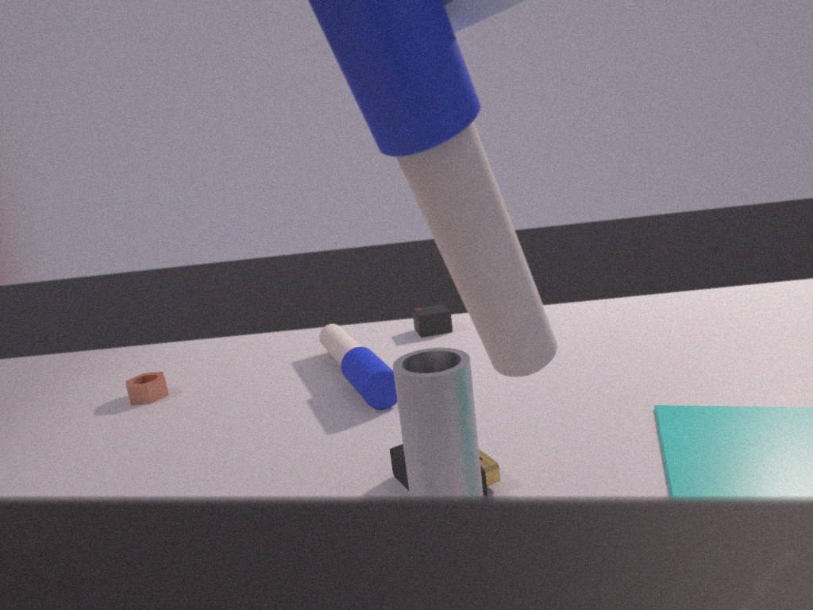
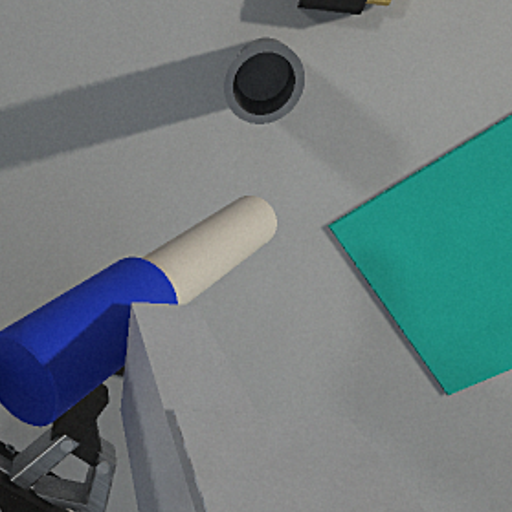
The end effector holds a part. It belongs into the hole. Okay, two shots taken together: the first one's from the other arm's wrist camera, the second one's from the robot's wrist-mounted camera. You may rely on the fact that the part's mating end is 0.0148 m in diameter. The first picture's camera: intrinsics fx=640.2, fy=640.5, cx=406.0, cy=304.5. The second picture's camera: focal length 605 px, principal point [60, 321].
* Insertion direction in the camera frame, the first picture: [0.12, 0.95, 0.28]
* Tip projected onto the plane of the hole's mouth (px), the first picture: [528, 396]
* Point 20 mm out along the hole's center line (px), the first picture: [423, 289]
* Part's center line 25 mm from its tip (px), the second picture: [209, 249]
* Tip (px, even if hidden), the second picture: [253, 220]
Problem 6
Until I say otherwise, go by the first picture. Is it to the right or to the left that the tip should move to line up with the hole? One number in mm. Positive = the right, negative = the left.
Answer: -23
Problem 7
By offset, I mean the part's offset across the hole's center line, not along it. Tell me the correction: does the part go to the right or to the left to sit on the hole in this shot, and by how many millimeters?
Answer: To the left, 23 millimeters
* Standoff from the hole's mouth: 10 mm
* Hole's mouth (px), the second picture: [263, 84]
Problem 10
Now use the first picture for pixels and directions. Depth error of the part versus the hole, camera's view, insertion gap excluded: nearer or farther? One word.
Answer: nearer
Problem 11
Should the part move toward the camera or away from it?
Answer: away
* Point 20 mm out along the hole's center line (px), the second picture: [264, 91]
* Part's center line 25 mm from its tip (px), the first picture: [488, 267]
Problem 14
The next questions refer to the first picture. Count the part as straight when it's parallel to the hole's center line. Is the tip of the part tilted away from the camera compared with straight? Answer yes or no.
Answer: yes
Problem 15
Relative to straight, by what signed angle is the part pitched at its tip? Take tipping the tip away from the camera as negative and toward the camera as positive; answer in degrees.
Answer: -19.2°
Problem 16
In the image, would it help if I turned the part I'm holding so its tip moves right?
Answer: No
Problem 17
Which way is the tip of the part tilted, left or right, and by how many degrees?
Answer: Right, 15.8 degrees
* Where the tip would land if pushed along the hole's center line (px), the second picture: [253, 210]
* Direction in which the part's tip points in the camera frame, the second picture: [0.65, -0.41, 0.64]
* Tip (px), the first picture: [525, 356]
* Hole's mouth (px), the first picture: [431, 361]
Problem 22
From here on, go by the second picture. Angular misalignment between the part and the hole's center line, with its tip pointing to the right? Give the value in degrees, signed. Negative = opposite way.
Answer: +24.1
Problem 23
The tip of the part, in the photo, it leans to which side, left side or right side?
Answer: right
